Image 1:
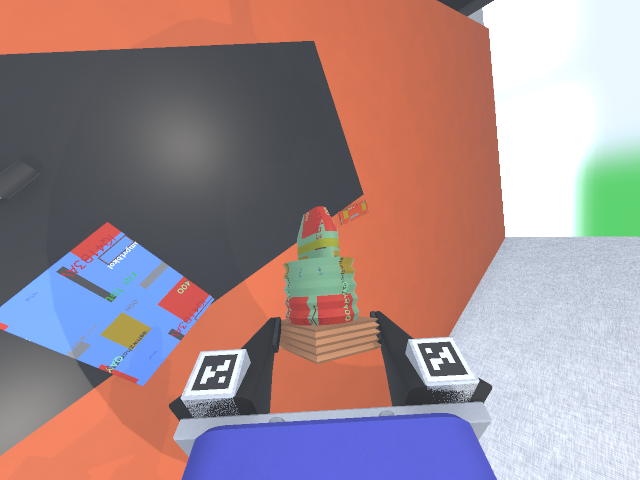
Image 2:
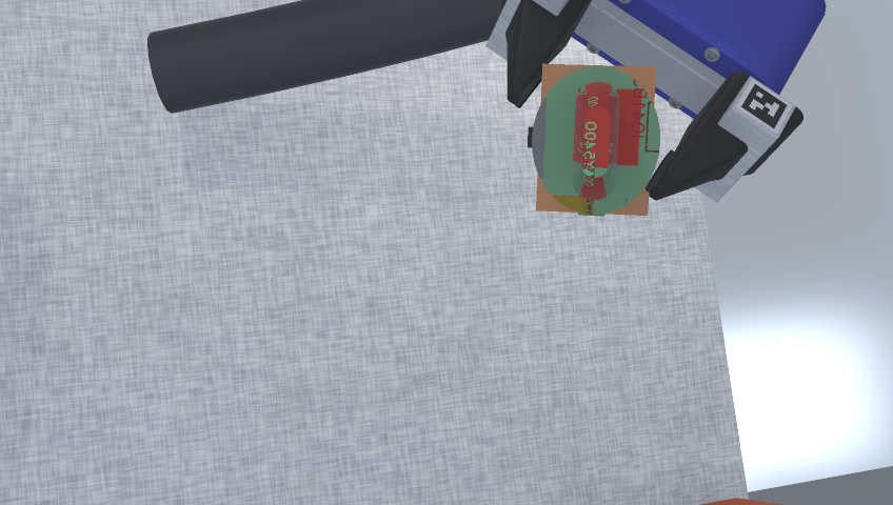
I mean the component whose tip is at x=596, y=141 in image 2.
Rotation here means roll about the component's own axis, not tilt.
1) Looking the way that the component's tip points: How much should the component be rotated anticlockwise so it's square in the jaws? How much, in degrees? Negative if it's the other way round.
32

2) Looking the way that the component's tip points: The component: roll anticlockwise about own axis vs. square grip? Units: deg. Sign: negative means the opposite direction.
-32

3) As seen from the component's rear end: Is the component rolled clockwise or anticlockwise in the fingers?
Clockwise

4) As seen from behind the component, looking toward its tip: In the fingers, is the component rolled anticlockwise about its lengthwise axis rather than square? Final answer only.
No
